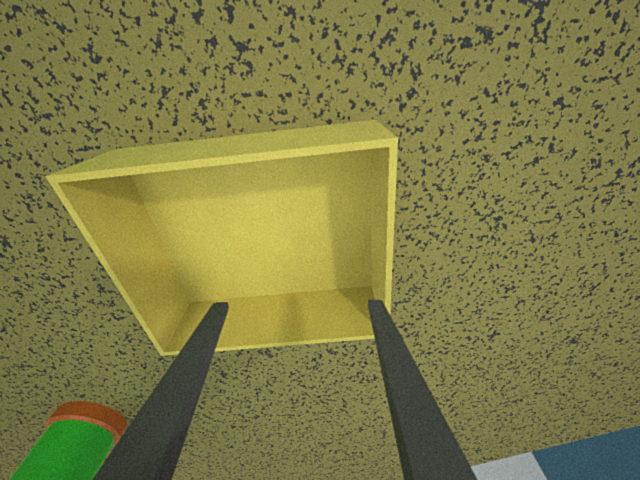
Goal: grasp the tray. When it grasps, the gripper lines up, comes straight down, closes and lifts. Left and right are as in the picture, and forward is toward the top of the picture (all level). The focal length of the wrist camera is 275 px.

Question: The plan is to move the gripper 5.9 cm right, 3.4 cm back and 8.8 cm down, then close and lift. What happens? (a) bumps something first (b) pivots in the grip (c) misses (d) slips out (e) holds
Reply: e
